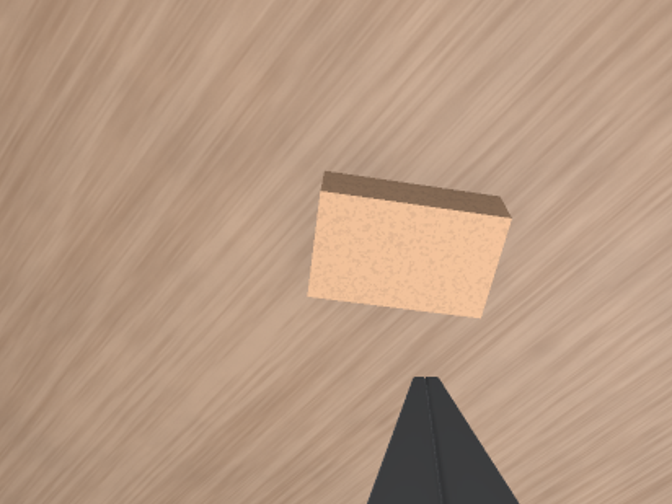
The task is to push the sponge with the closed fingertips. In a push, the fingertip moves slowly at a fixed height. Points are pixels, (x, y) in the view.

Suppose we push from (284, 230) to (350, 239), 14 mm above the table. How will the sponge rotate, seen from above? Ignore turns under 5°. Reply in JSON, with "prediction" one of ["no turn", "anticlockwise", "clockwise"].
{"prediction": "no turn"}
